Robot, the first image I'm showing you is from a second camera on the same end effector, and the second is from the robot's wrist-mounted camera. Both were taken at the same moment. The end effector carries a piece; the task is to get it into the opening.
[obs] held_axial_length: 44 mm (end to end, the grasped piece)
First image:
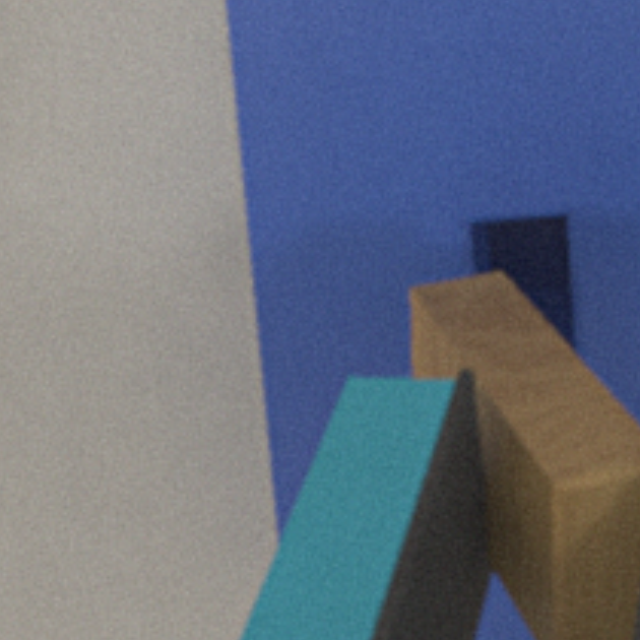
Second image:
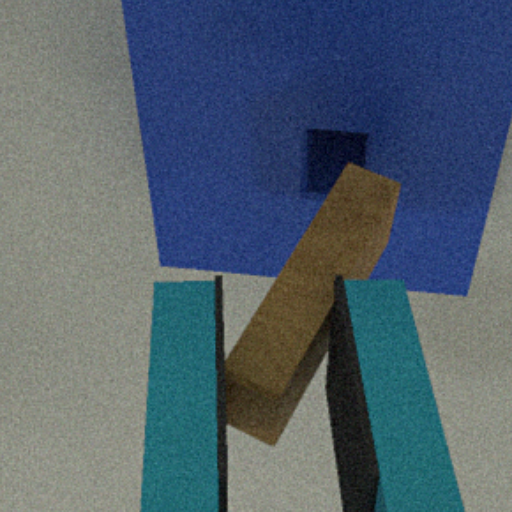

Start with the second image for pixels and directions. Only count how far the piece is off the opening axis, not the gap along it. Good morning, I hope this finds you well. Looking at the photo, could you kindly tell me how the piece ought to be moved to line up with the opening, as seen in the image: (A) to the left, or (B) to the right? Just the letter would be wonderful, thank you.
A
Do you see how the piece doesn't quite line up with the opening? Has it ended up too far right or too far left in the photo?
It's ended up too far right.
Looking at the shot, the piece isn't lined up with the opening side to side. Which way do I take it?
Left
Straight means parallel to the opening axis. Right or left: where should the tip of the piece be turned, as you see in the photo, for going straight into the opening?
left
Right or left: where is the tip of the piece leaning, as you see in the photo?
right
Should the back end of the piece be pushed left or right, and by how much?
Right, 20.0°
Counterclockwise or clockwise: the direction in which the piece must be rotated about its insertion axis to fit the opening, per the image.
counterclockwise
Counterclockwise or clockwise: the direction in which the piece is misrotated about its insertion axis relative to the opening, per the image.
clockwise
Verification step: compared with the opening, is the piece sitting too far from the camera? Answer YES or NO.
NO
